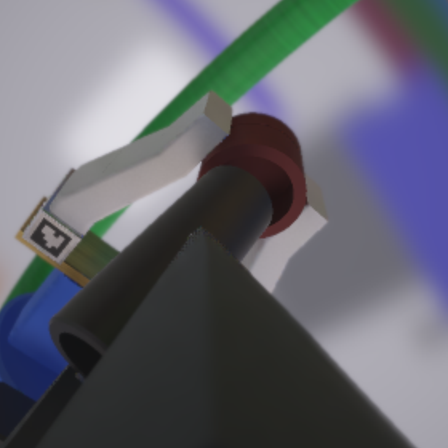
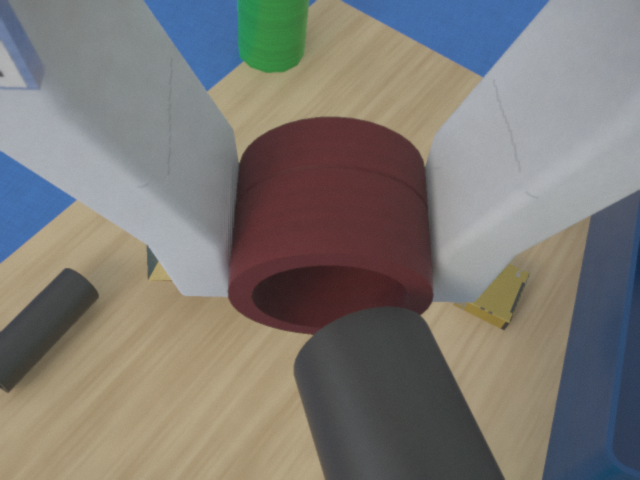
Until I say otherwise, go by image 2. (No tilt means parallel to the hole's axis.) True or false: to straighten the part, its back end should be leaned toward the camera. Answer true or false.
false
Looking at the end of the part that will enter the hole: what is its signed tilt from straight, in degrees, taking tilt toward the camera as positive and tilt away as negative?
-17.0°
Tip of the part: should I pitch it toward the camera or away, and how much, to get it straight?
Toward, 17.0°
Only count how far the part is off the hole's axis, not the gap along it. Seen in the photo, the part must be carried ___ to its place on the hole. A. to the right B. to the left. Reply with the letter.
B
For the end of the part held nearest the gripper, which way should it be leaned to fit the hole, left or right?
left
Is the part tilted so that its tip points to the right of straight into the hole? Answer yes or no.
no
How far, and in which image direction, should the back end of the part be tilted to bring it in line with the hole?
17.1° to the left
